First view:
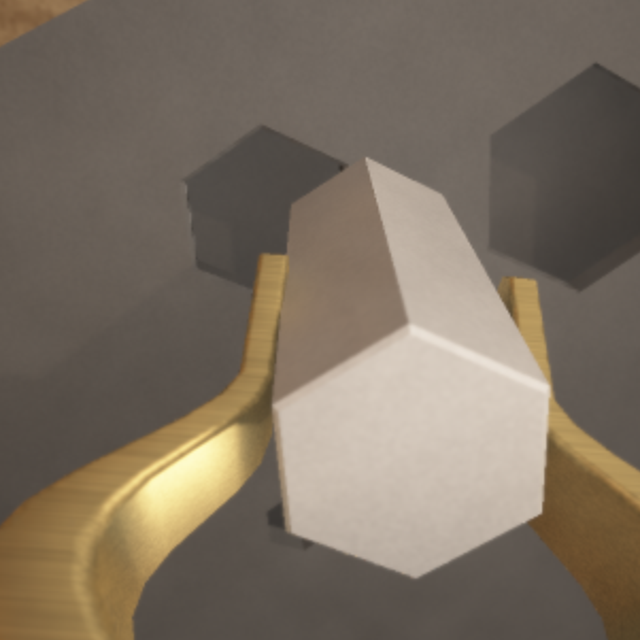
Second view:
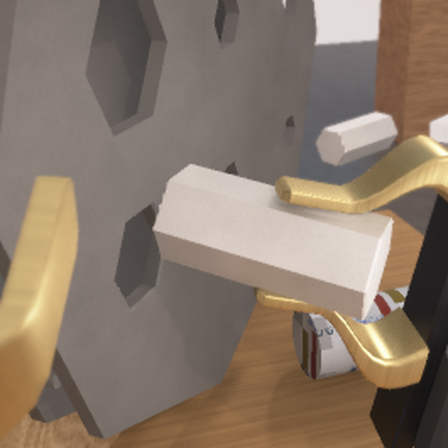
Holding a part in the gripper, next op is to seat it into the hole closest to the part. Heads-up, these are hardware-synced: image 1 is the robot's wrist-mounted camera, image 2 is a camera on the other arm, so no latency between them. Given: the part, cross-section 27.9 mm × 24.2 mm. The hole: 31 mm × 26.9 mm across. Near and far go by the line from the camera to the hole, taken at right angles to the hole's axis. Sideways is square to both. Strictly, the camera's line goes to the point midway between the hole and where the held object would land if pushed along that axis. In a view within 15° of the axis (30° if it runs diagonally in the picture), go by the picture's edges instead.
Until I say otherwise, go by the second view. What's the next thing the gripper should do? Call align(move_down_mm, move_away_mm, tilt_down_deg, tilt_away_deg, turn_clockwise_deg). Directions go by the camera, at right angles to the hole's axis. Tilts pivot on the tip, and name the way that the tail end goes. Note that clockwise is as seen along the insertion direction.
align(14.4, 5.0, -7, -4, 0)
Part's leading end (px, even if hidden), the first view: [368, 239]
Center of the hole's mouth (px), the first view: [270, 219]
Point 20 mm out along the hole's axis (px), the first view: [281, 259]
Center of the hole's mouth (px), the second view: [143, 256]
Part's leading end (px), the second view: [174, 210]
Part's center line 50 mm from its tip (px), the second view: [344, 259]
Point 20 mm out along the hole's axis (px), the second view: [205, 267]
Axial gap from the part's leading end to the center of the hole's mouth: 10.0 mm
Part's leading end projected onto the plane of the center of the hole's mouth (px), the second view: [143, 205]
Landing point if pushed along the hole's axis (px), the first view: [356, 221]
